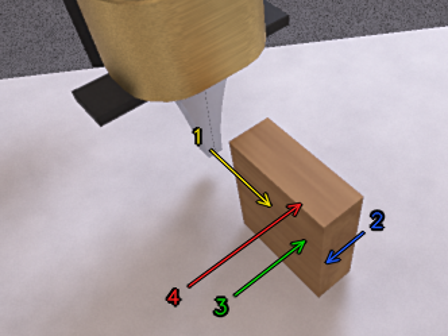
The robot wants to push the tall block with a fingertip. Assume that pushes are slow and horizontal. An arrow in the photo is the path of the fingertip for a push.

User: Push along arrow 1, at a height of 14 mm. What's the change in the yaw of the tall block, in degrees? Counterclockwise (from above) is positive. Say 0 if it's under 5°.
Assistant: 0
